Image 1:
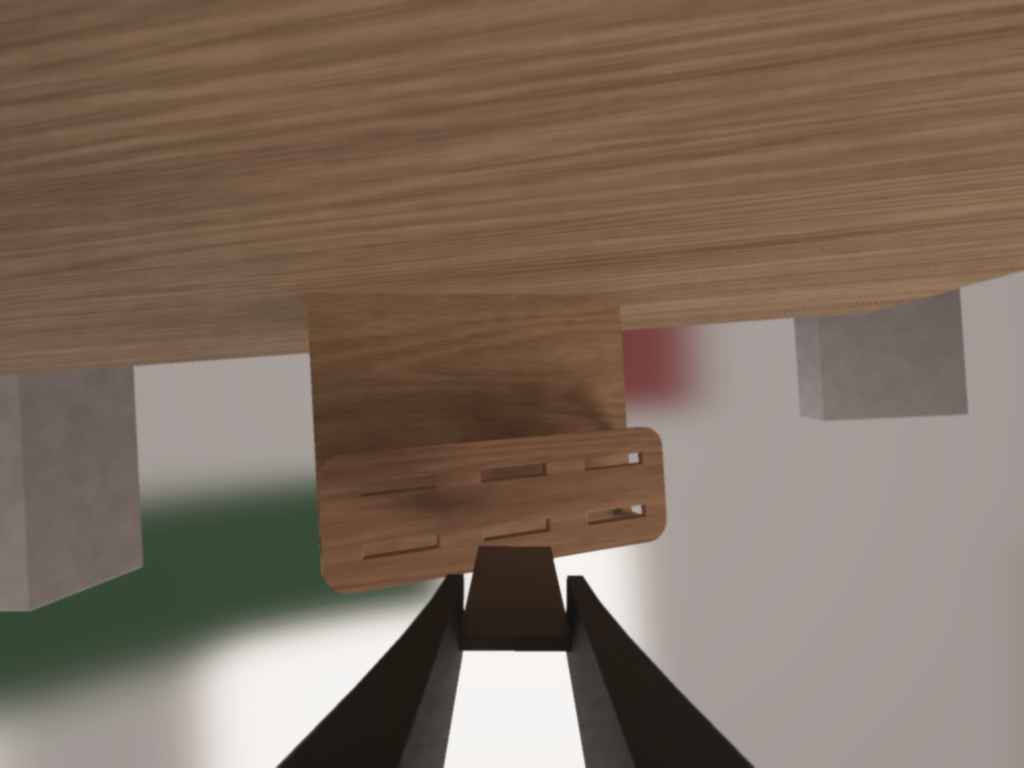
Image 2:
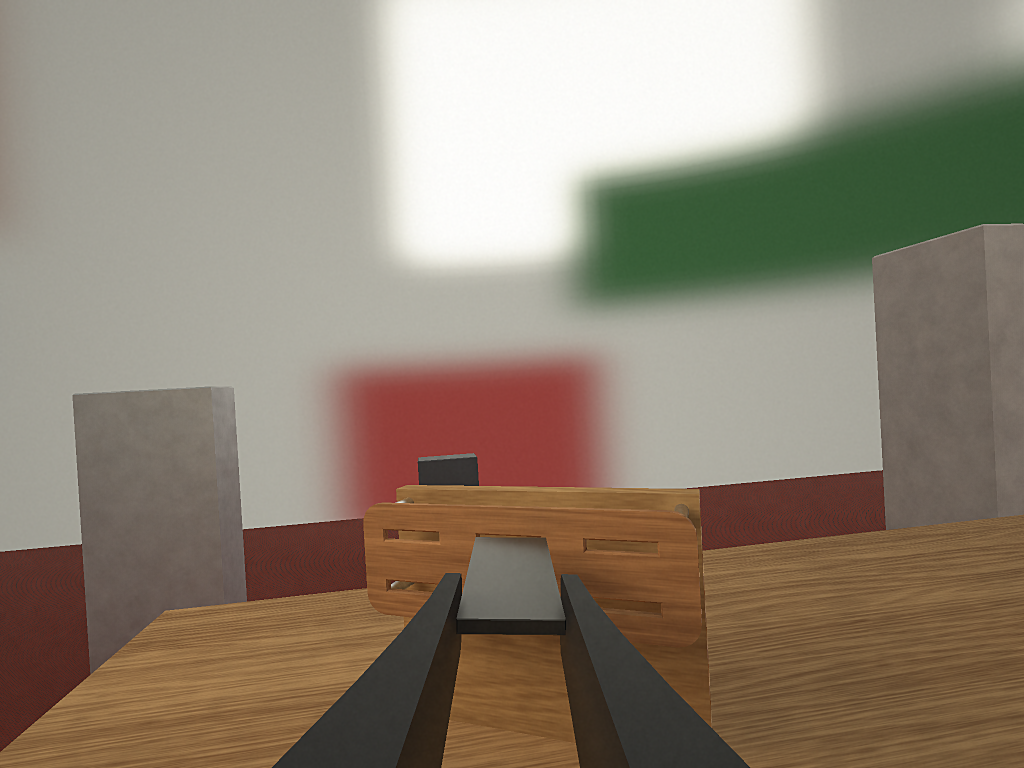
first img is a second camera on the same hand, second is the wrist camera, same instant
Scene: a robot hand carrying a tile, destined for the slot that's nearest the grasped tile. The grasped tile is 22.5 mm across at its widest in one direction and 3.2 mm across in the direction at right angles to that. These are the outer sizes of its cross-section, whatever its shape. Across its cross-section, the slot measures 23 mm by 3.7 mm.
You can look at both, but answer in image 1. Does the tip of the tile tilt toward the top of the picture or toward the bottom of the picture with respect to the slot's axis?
Up
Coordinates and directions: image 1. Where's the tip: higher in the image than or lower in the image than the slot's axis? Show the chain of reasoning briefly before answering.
Tip at [514, 551], slot at [517, 529]
Gap along the axis ≈ 11.9 mm
Pushed straight in, it lands at [502, 542]
Its miss has a component of 11.9 px toward the bottom of the picture
Scale that way ≈ 3.03 px/mm
Offset = 11.9 / 3.03 = 3.9 mm
Answer: Lower
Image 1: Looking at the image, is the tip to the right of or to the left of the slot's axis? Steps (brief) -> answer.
Tip at [514, 551], slot at [517, 529]
Gap along the axis ≈ 11.9 mm
Pushed straight in, it lands at [502, 542]
Its miss has a component of 15.1 px left
Scale that way ≈ 2.84 px/mm
Offset = 15.1 / 2.84 = 5.3 mm
Answer: Left
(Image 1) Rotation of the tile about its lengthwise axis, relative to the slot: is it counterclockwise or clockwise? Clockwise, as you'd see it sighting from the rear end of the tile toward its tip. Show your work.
Across its tip, its midline runs from [478, 550] to [550, 551]
Matched to the slot, that would run from [478, 553] to [550, 549]
So it's rolled about 4° clockwise
Answer: Clockwise
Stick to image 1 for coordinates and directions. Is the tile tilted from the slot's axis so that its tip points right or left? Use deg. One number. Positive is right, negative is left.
20
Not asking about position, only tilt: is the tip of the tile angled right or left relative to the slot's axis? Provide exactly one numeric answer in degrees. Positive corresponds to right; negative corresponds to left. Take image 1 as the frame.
20
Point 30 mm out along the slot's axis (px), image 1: [554, 551]
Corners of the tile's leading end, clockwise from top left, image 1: [478, 545], [550, 546], [550, 556], [478, 556]
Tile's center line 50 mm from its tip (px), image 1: [514, 619]
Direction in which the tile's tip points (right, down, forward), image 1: [0.00, 0.00, 1.00]
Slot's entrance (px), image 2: [508, 541]
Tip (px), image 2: [510, 542]
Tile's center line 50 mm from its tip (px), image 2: [510, 604]
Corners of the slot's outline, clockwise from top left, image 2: [477, 534], [539, 537], [540, 548], [477, 545]
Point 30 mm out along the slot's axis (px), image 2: [472, 571]
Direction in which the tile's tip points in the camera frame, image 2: [0.00, 0.00, 1.00]
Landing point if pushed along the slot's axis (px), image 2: [522, 532]
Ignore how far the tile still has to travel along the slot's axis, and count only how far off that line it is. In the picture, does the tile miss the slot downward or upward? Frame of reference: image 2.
It misses upward in the picture.
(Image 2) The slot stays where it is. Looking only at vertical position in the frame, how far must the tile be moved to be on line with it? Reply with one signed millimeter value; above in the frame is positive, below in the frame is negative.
-3.9 mm
